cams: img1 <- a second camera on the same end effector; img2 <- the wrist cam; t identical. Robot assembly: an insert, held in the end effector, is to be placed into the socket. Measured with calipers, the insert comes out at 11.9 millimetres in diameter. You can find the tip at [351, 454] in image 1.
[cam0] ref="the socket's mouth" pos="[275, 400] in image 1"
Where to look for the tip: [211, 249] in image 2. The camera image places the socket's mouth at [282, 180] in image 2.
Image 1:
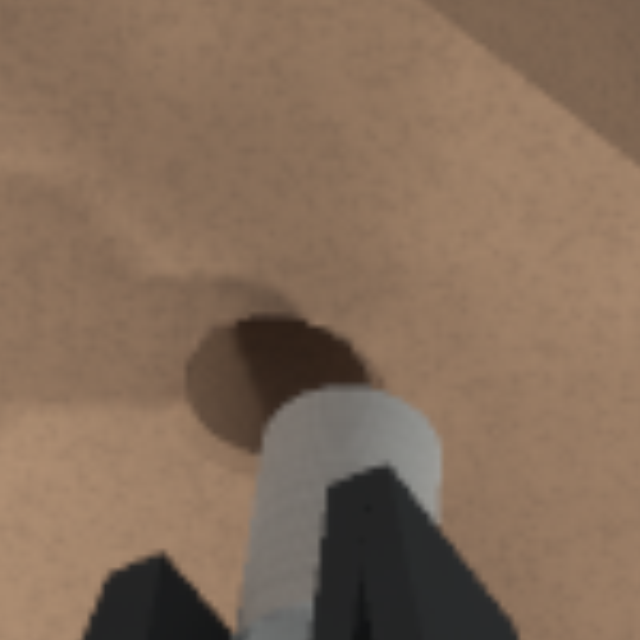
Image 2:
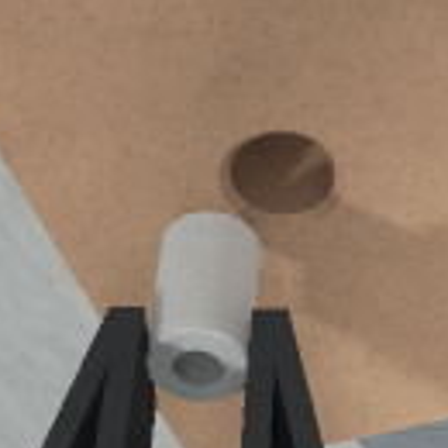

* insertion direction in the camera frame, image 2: [0.00, -0.70, 0.72]
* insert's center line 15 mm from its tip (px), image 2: [201, 338]
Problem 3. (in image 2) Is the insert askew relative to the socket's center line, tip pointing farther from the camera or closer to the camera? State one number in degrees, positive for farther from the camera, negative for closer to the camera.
-0.3
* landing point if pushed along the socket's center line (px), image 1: [363, 343]
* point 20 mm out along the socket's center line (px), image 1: [248, 604]
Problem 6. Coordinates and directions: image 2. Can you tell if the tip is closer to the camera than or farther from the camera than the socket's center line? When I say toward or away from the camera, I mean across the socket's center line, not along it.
farther
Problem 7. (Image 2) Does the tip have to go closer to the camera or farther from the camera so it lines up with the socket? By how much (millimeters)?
closer, 2.5 mm
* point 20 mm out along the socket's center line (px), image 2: [275, 290]
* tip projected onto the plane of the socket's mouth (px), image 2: [217, 190]
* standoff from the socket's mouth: 11.2 mm
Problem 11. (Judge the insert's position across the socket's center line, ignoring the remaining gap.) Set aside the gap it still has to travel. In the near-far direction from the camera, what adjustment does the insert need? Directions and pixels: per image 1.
Move it farther from the camera.
